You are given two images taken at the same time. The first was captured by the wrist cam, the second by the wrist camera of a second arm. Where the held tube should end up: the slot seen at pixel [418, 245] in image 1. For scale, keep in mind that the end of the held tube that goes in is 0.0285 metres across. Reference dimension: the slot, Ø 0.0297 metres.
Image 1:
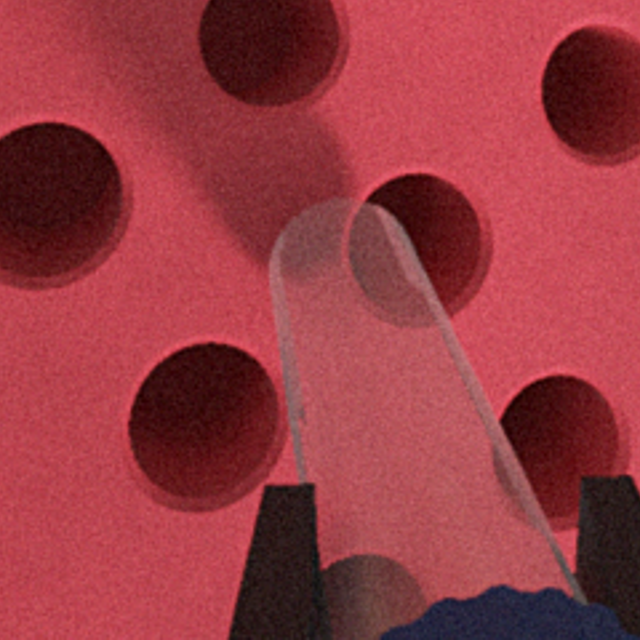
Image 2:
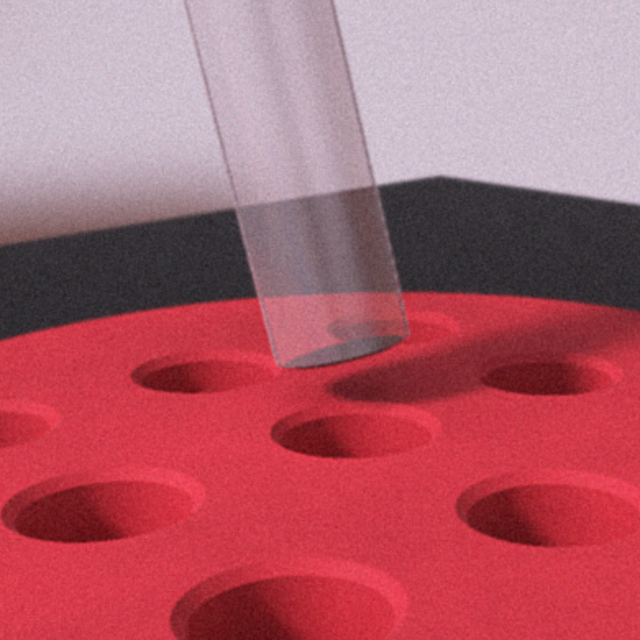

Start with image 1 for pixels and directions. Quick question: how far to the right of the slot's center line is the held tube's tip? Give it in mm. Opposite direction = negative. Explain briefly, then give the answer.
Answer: Tip at (341, 267), slot at (418, 245)
Gap along the axis ≈ 10.1 mm
Pushed straight in, it lands at (329, 257)
Its miss has a component of 89.6 px to the left
Scale that way ≈ 4.65 px/mm
Offset = 89.6 / 4.65 = 19.3 mm
Final answer: -19.3
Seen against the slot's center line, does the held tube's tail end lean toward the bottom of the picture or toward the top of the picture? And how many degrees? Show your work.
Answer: Tip at (341, 267)
50 mm back along its center line: (382, 401)
If it were straight, that would be at (420, 335)
The difference has a component of 65.0 px toward the bottom of the picture
At about 6.85 px/mm, that's 65.0 / 6.85 = 9.5 mm
Its tail end leans asin(9.5 / 50) = 11° that way, so its tip points toward the top of the picture
Final answer: 11 deg down
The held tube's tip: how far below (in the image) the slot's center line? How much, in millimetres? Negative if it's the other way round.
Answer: 1.3
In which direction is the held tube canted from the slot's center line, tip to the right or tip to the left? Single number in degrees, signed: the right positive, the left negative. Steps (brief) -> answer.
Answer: Tip at (341, 267)
50 mm back along its center line: (382, 401)
If it were straight, that would be at (420, 335)
The difference has a component of 36.0 px to the left
At about 6.34 px/mm, that's 36.0 / 6.34 = 5.7 mm
Its tail end leans asin(5.7 / 50) = 7° that way, so its tip points to the right
Final answer: 7
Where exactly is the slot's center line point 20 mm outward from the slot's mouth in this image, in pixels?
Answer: (451, 265)
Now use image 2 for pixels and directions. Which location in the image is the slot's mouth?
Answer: (356, 428)
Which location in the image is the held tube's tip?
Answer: (344, 352)
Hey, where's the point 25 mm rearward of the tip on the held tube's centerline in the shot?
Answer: (315, 233)
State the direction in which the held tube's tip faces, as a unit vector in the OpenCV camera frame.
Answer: [0.20, 0.94, 0.26]
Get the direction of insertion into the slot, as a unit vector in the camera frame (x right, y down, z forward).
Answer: [0.00, 0.94, 0.34]
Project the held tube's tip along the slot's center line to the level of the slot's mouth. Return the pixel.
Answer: (346, 398)
